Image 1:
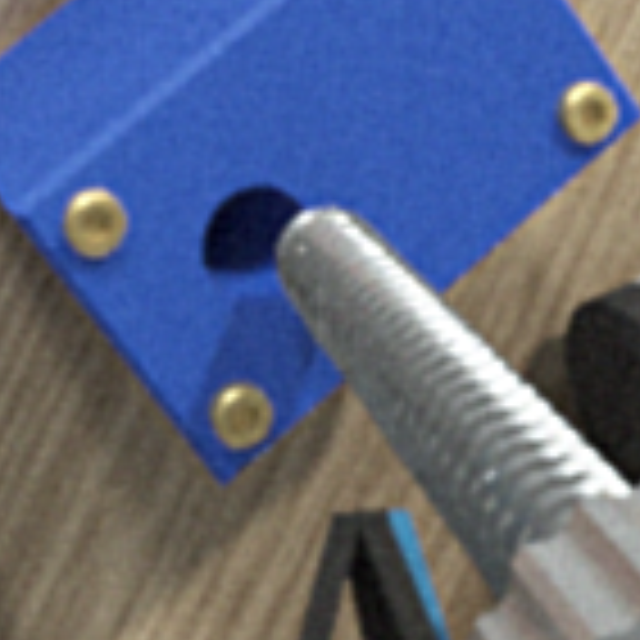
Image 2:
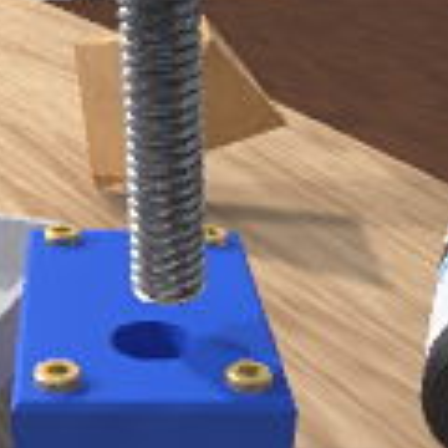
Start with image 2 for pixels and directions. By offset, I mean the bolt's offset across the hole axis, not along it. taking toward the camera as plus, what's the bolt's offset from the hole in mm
-3.8 mm
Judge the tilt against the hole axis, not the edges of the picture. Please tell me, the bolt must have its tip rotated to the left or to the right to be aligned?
To the left.
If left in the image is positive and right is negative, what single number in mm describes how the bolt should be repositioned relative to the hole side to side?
+2.0 mm
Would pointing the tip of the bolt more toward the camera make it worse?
No
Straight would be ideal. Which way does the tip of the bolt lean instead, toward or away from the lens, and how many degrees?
Away from the lens, 7°
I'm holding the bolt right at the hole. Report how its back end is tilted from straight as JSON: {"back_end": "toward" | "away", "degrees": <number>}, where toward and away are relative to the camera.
{"back_end": "toward", "degrees": 7}
